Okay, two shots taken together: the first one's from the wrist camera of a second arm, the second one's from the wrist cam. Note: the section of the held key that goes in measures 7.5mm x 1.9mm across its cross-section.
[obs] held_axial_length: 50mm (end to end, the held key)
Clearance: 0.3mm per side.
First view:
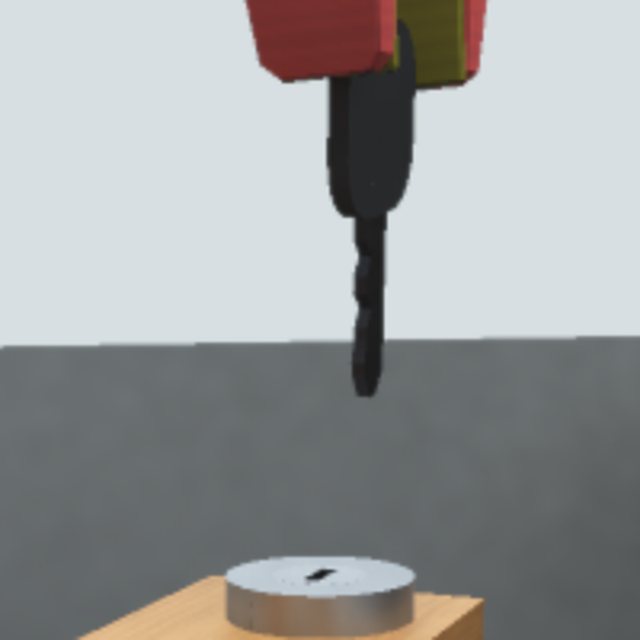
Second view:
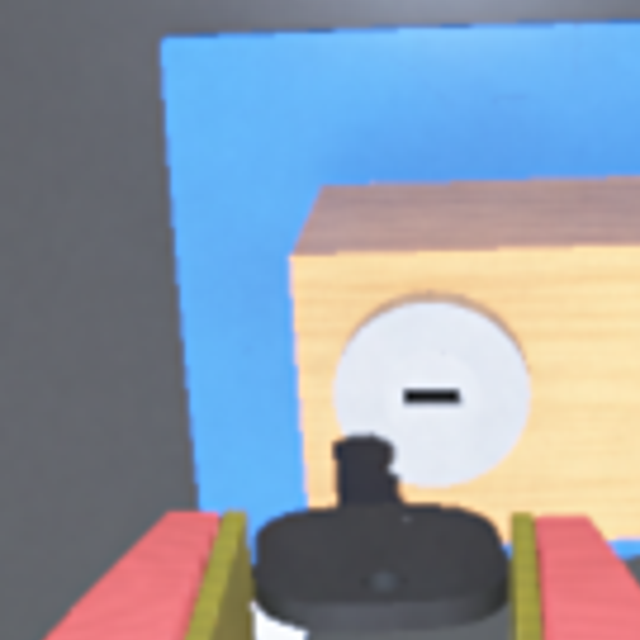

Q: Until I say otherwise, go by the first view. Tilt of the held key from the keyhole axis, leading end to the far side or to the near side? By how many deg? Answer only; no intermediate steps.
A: Far side, 7.3°
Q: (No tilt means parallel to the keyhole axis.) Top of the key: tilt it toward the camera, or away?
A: Away
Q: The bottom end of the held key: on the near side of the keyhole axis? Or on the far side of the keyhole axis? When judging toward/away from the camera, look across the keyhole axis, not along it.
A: Far side
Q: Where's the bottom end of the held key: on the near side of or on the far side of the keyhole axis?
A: Far side
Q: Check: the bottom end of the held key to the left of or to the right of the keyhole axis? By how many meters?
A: Right, 0.0064 m
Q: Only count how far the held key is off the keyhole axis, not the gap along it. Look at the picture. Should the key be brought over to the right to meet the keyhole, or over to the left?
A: left
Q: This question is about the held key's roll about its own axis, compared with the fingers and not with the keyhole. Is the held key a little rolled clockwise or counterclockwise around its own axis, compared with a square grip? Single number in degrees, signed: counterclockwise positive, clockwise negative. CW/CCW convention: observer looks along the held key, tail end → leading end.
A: 0.2
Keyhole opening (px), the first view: (320, 575)
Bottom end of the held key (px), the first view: (366, 395)
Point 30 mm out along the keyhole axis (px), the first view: (320, 362)
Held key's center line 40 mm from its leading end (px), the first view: (373, 97)
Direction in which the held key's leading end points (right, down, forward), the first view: [0.00, 0.91, 0.40]
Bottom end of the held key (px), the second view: (362, 440)
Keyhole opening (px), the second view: (431, 396)
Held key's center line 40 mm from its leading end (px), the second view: (381, 574)
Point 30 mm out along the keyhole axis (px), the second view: (425, 485)
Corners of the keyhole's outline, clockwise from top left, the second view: (402, 389), (460, 387), (461, 404), (402, 405)
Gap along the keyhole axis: 0.0249 m
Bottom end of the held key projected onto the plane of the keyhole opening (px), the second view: (375, 371)
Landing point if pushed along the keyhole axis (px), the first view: (364, 566)
